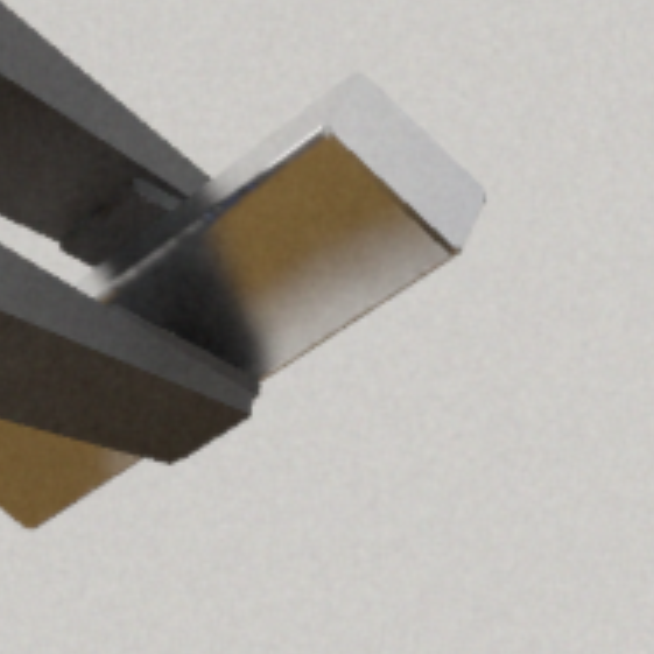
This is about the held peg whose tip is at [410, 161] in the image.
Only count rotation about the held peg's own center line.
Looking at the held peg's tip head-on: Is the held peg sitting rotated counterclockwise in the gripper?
no
